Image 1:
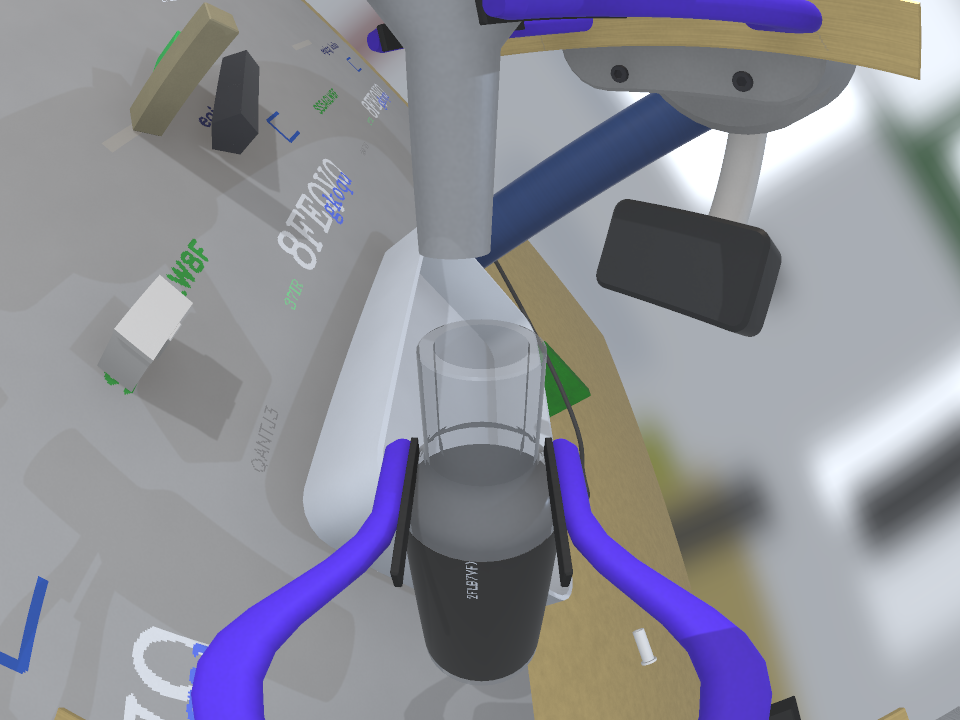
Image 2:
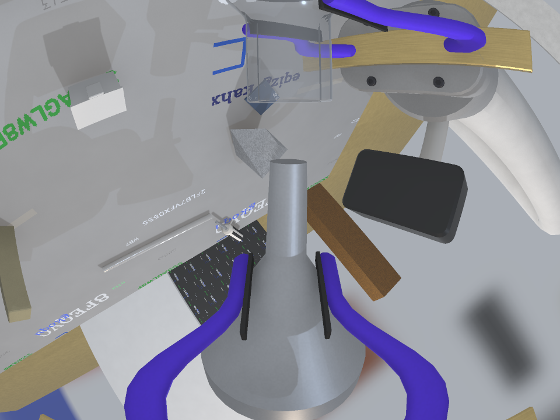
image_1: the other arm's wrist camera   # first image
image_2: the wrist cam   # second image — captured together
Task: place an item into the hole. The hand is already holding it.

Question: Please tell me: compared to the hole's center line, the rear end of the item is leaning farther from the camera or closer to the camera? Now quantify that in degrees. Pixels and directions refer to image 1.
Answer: Farther, 2.9 deg

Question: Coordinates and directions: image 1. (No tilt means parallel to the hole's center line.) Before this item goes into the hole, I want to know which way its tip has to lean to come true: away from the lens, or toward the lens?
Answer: Away from the lens

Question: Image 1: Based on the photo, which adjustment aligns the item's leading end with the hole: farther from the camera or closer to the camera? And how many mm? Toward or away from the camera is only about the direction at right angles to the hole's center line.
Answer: Farther, 2.7 mm

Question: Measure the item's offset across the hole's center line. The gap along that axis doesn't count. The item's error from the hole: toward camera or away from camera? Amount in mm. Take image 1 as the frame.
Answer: Toward camera, 2.7 mm.

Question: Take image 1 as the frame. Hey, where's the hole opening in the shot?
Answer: [481, 344]

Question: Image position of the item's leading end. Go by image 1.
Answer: [454, 251]

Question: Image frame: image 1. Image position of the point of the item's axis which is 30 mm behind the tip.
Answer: [453, 45]

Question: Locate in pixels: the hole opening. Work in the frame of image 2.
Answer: [289, 101]

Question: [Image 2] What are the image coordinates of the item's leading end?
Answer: [288, 161]

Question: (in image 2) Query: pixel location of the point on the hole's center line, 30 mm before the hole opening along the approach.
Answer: [291, 211]

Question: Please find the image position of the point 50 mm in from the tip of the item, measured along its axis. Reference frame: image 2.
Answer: [284, 305]

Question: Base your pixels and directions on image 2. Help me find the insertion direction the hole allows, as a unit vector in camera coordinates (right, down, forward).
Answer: [-0.02, -0.93, -0.36]

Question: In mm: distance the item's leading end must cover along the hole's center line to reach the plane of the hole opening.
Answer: 16.8 mm

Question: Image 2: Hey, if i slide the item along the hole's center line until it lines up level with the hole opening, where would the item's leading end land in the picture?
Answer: [287, 101]

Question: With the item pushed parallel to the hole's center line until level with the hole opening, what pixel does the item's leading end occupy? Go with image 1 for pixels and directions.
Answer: [457, 352]

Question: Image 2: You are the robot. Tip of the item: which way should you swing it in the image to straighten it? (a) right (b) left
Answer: b

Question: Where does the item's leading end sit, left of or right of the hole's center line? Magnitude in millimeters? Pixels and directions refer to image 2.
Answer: Left, 0.6 mm

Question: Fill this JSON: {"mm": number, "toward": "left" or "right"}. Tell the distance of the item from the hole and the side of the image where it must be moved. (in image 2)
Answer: {"mm": 0.6, "toward": "right"}
